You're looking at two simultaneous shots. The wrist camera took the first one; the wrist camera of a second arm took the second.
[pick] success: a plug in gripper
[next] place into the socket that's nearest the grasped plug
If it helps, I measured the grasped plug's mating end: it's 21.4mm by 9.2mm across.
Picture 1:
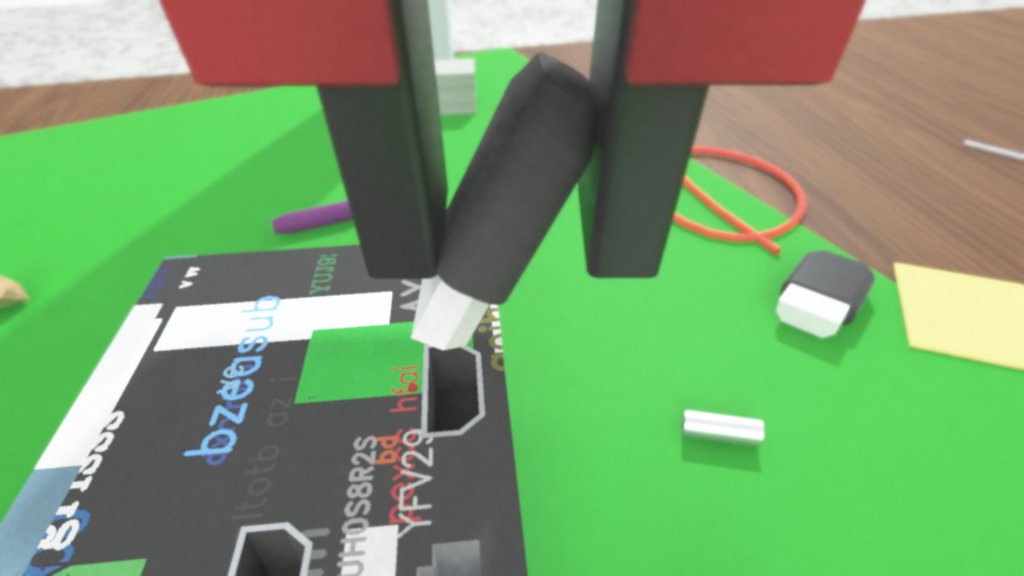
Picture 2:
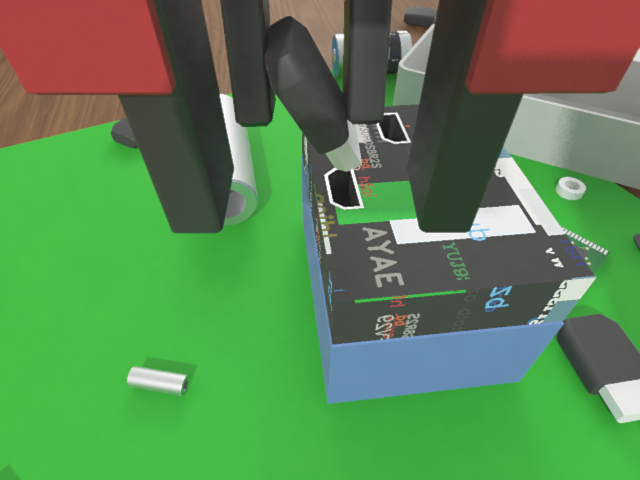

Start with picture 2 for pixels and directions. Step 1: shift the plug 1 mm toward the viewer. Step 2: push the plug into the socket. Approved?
Not yet. That move goes the wrong way. Tilt the plug's back end 27 deg to the right and 10 deg away from the viewer, pivoting on its tip. Roll it 5 deg anticlockwise, as seen from its back end. Shift the plug 1 mm away from the viewer. Then slide it straight in.
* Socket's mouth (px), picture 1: (452, 385)
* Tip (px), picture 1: (442, 310)
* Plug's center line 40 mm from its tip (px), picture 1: (554, 102)
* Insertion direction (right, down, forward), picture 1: [0.02, 0.78, 0.62]
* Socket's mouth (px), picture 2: (342, 187)
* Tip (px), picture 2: (346, 148)
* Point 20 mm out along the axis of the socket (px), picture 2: (345, 141)
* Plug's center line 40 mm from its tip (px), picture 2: (286, 50)
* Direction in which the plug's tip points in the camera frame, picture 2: [0.46, 0.52, 0.72]
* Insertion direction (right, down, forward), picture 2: [-0.01, 0.68, 0.73]
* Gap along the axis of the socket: 18 mm
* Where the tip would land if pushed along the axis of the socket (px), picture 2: (343, 189)
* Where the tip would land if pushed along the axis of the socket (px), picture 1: (451, 381)
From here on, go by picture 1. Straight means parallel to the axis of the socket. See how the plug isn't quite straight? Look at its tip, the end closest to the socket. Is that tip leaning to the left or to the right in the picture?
Left
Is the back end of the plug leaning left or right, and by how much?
Right, 29°
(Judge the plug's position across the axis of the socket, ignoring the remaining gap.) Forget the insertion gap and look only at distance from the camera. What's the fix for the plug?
Move it toward the camera.
